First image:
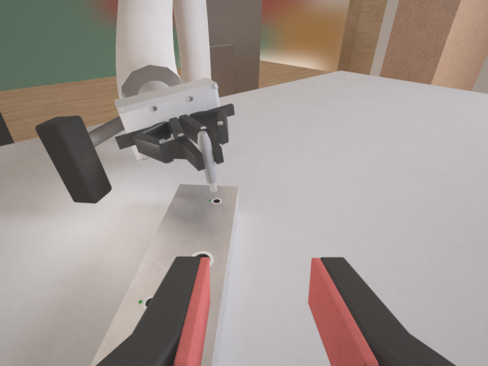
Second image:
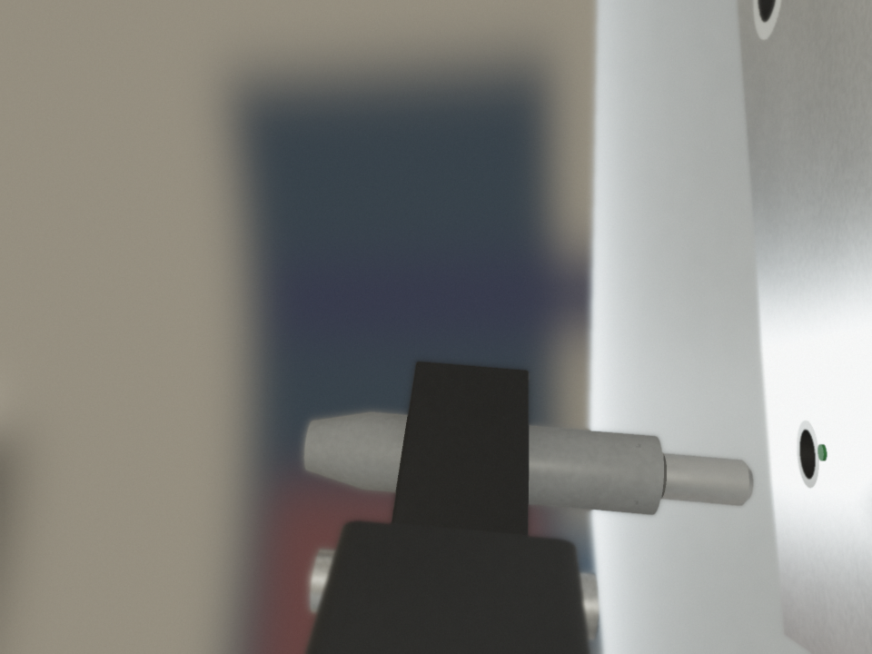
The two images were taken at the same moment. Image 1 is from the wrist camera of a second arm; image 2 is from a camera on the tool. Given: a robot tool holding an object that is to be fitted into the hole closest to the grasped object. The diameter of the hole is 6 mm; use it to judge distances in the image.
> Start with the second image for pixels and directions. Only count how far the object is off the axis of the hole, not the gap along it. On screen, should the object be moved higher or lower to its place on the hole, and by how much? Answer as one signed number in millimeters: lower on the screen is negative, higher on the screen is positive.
+3 mm
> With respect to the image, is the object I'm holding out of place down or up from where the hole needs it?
down
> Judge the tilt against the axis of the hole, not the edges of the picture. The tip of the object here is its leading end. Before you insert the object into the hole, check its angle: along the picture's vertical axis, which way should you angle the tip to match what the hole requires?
Up
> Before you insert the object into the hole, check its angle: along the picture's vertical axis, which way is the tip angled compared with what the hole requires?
Down
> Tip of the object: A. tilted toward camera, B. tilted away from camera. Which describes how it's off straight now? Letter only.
B
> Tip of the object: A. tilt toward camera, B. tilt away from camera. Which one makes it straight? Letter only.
A
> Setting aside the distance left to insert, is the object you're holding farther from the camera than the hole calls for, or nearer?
Nearer
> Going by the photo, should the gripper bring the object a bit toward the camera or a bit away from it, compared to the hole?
A bit away from the camera, 2 mm.
